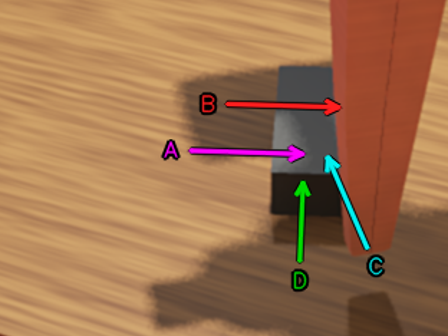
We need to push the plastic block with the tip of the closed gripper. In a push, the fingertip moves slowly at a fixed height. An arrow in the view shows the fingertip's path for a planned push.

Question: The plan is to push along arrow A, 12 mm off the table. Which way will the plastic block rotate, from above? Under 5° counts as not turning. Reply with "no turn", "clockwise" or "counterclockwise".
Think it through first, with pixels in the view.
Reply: The push goes from (191, 150) to (302, 154).
In the view, it goes mostly right.
The center of mass is at (315, 137). Projected to the push's height, it's at (315, 129).
The push's line passes below the center of mass.
Pushing right, below the center of mass, turns it counterclockwise.
Answer: counterclockwise
